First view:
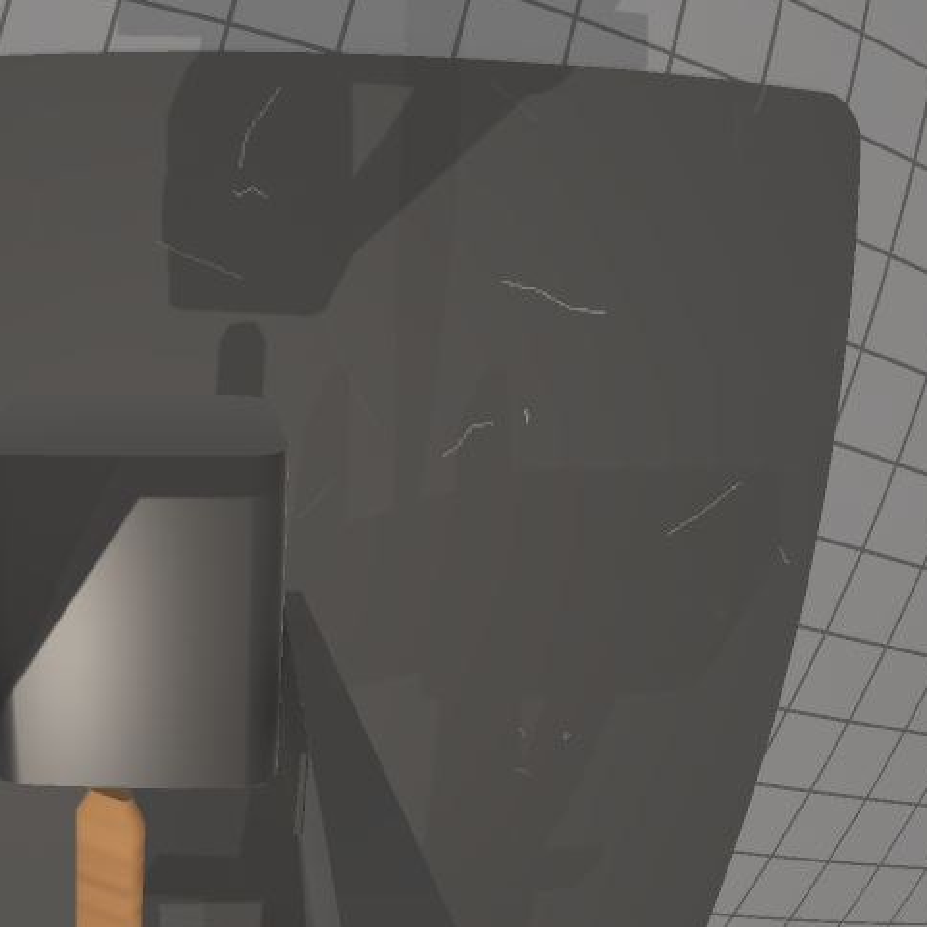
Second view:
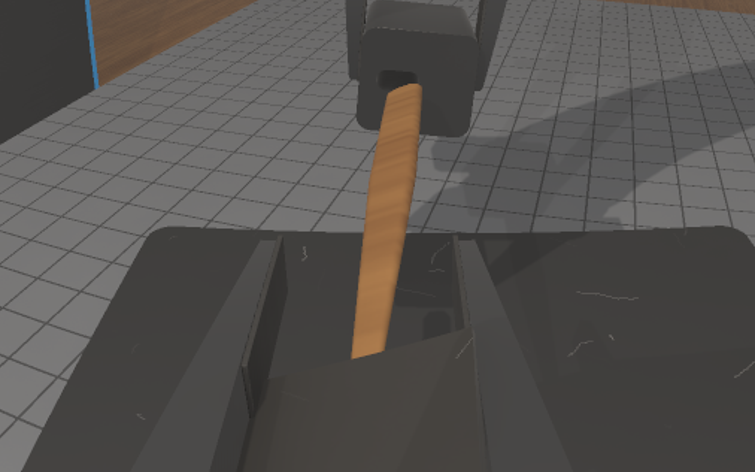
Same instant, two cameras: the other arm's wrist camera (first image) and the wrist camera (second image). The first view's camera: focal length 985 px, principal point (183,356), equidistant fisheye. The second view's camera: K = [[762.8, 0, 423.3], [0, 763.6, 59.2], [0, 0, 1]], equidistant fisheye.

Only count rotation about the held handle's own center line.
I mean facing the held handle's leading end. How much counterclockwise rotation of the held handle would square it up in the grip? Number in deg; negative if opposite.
20
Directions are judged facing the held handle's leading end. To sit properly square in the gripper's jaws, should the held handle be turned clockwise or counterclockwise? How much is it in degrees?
20 degrees counterclockwise
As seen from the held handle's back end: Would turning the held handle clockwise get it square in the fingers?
yes
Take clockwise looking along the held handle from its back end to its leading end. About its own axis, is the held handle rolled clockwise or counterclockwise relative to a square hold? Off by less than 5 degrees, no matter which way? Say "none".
counterclockwise
